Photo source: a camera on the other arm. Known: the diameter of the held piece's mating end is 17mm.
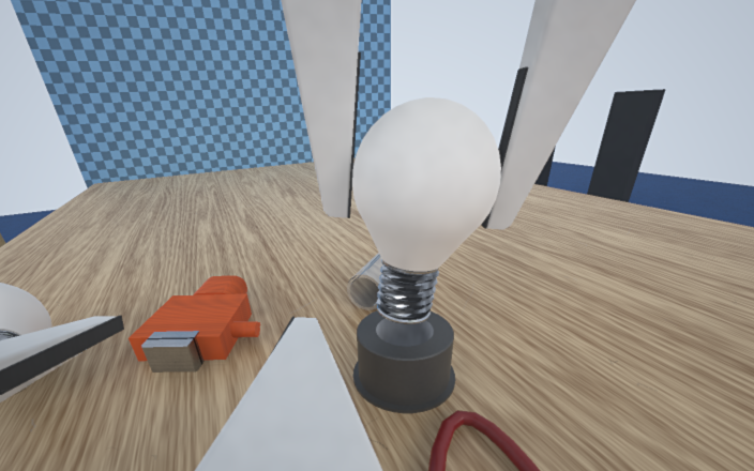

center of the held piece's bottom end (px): [402, 310]
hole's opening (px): [404, 329]
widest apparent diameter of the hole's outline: 57 px
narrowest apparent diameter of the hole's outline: 31 px
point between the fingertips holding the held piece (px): [416, 221]
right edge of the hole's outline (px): [433, 330]
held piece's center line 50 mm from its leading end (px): [431, 129]
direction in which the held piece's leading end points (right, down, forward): [-0.07, 0.87, 0.48]
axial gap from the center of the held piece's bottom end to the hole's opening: 8.3 mm
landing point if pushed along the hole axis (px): [402, 333]
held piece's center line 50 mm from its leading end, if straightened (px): [407, 129]
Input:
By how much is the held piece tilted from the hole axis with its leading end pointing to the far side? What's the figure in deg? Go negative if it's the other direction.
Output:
-1
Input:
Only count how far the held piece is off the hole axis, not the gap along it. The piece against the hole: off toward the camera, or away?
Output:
toward the camera
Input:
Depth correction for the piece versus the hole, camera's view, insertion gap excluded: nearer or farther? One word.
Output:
farther
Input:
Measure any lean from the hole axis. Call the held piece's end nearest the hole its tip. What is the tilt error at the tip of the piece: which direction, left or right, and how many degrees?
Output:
Left, 7°
